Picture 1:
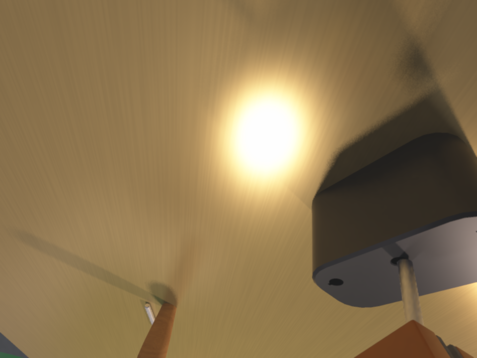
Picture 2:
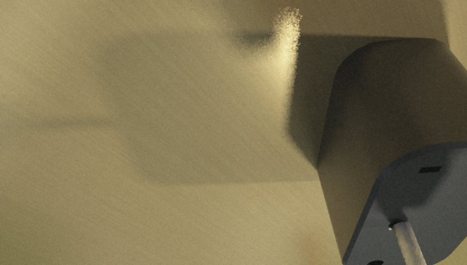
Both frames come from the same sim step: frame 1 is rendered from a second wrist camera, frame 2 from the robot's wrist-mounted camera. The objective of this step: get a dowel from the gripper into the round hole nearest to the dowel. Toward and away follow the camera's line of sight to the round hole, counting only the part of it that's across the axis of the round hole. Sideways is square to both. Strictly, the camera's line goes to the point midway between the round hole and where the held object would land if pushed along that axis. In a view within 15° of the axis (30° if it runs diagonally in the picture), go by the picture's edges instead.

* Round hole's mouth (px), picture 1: (398, 261)
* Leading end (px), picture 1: (404, 260)
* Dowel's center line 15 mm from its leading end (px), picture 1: (412, 308)
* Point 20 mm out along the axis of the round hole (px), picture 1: (414, 325)
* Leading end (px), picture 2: (400, 223)
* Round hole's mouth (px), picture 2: (397, 225)
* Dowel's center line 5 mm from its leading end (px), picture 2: (407, 242)
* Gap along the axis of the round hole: 0.3 mm
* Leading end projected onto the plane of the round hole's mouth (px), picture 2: (399, 222)
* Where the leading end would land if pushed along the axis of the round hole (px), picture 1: (404, 260)
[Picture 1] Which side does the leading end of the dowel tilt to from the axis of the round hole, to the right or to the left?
Right
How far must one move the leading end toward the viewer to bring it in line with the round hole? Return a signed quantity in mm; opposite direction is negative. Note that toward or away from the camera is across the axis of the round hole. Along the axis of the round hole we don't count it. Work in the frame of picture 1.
-0.5
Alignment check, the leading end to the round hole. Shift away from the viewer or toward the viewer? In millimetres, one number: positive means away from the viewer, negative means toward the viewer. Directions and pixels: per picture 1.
0.5
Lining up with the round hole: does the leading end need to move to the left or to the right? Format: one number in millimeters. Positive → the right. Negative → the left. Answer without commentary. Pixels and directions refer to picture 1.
-1.6
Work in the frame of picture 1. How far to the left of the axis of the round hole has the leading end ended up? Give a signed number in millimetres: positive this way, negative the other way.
-1.6
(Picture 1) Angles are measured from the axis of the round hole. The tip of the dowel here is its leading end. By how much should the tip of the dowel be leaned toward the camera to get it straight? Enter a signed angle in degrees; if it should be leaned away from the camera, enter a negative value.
-2.9°
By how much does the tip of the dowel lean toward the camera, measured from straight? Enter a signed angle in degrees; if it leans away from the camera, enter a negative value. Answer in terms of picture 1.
2.9°
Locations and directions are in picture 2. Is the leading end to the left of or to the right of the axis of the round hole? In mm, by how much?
Right, 0.8 mm
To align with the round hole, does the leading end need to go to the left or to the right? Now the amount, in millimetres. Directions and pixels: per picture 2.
Left, 0.8 mm
